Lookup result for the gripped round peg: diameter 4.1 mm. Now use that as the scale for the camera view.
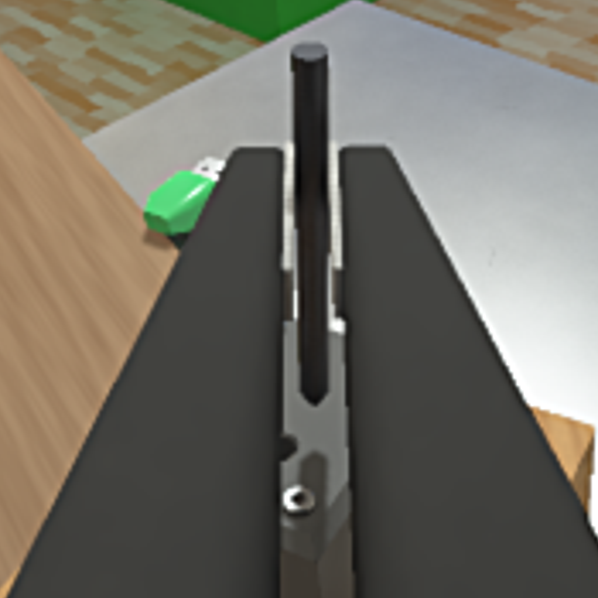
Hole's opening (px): (280, 447)
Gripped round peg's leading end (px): (314, 402)
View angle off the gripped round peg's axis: 45°
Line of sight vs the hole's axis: 43°
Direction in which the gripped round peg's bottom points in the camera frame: [0.01, 0.84, 0.54]
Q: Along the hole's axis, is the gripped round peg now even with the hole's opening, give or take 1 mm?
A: No
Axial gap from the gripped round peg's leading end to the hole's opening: 5.4 mm
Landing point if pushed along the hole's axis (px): (317, 430)
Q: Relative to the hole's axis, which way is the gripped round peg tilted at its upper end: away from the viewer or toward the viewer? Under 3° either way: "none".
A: none
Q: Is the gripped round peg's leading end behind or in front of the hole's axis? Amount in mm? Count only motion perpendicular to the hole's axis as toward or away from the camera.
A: Behind, 2.0 mm
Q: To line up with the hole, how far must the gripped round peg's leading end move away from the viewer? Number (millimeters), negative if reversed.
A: -2.0
